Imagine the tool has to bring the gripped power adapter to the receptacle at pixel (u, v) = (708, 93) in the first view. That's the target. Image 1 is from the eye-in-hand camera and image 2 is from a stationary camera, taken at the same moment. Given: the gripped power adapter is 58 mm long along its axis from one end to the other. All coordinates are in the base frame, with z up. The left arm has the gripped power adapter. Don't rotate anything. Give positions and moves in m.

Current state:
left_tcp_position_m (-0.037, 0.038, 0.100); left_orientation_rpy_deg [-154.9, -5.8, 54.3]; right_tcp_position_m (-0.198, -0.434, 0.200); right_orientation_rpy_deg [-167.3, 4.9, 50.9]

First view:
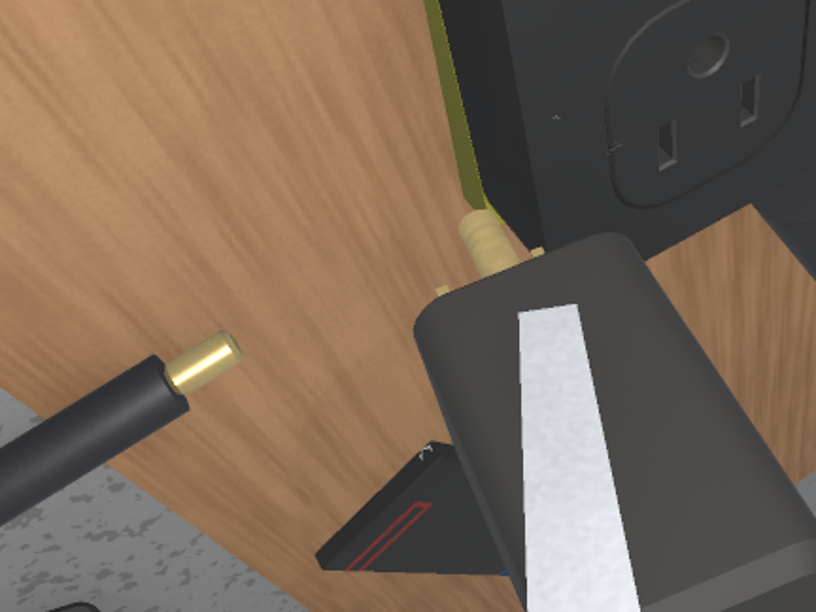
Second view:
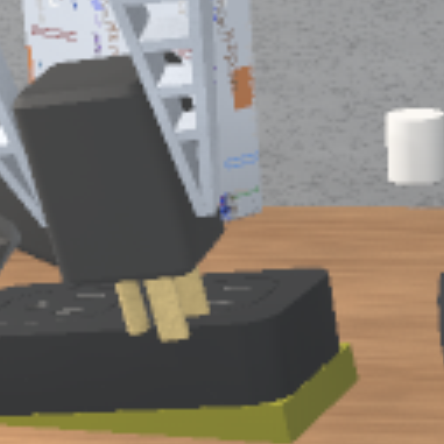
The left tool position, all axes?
(-0.037, 0.038, 0.100)
